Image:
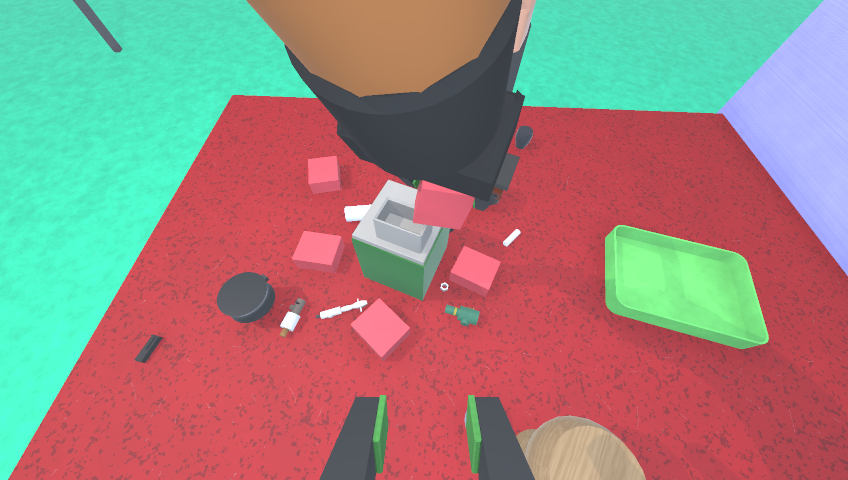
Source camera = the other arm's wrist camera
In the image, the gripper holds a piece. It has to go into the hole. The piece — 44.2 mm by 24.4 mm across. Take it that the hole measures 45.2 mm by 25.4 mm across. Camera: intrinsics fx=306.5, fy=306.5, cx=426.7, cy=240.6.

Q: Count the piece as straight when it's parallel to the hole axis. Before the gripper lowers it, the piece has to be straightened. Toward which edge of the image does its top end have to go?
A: Left
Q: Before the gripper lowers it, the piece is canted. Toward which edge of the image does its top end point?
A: Right
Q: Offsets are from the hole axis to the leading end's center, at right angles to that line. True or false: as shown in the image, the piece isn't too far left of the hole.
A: True
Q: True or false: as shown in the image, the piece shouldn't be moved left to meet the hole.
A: False
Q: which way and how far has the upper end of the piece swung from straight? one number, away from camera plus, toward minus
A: -4°
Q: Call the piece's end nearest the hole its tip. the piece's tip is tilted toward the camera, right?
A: no
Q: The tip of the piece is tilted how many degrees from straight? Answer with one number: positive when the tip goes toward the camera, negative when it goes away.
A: -4°
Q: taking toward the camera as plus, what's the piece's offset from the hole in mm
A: +5.5 mm
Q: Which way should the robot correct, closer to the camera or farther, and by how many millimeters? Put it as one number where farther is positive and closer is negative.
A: +5.5 mm
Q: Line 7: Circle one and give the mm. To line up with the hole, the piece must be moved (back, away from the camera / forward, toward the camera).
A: Back, away from the camera, 5.5 mm
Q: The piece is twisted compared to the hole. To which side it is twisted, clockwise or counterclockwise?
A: Counterclockwise
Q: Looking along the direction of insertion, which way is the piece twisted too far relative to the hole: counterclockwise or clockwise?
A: counterclockwise
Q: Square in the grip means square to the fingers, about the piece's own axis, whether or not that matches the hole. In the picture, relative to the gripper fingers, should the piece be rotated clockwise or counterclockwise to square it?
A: It should be rotated clockwise.
